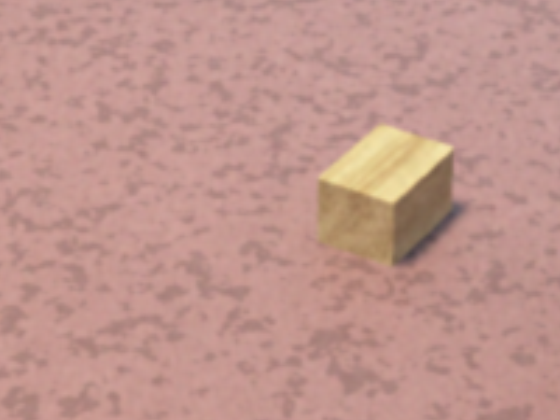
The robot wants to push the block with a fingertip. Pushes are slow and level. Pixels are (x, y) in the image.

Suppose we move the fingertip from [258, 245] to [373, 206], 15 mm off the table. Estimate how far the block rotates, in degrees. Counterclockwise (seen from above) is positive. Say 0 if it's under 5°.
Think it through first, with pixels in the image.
In the image, it goes mostly right.
The center of mass is at [386, 194]. Projected to the push's height, it's at [386, 181].
The push's line passes below the center of mass.
Pushing right, below the center of mass, turns it counterclockwise.
Answer: 22
